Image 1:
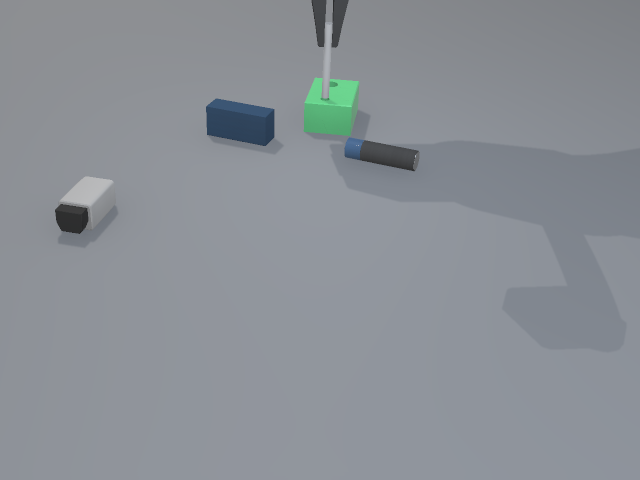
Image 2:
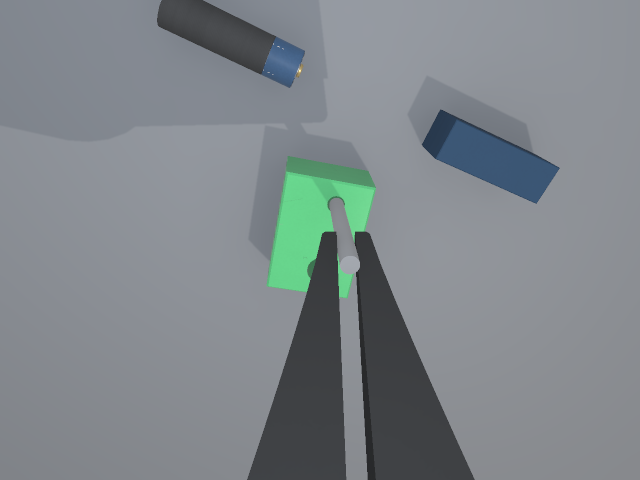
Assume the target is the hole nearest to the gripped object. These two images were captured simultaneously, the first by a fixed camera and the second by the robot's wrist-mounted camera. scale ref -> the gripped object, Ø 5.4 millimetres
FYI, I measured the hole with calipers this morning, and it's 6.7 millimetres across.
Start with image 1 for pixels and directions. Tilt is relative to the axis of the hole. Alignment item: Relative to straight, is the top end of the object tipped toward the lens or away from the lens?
The top end is tipped 4.0° toward the lens.
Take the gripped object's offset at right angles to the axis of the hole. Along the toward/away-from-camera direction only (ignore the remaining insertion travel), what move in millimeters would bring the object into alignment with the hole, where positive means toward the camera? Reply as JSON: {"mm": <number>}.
{"mm": -0.7}
